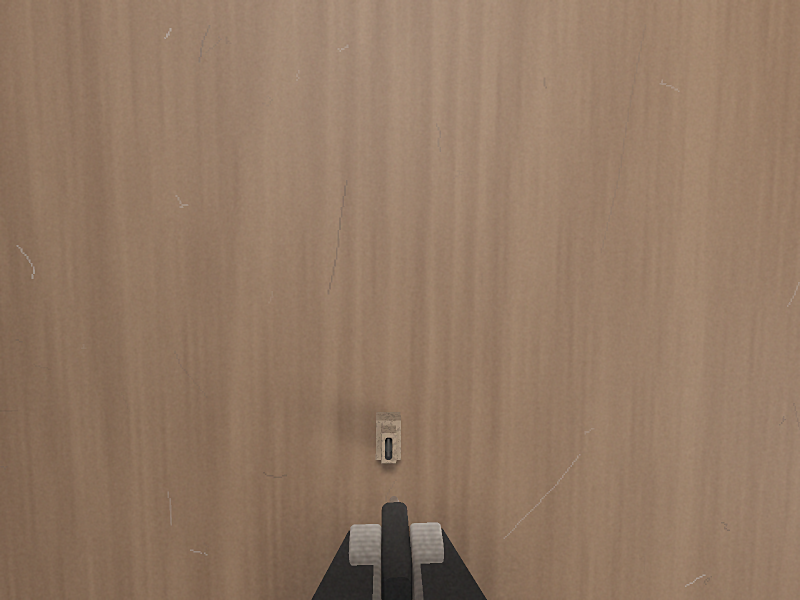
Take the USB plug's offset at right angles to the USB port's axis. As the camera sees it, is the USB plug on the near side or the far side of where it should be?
the far side
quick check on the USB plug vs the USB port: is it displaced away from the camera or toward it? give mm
away from the camera, 2 mm
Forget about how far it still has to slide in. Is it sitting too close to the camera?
No
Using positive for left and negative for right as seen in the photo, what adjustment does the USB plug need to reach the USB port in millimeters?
+1 mm
